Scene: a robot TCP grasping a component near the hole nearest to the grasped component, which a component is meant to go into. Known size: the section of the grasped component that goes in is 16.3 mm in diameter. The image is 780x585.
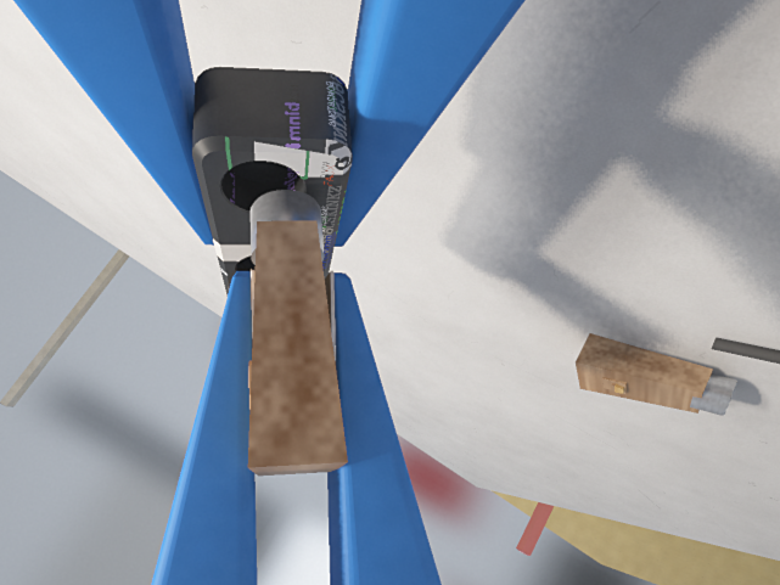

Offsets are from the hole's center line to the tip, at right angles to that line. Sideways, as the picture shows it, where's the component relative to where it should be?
Too far right
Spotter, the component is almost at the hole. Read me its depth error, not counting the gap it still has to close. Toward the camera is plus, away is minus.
-4.5 mm
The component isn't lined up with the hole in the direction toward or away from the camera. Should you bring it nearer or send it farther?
Nearer
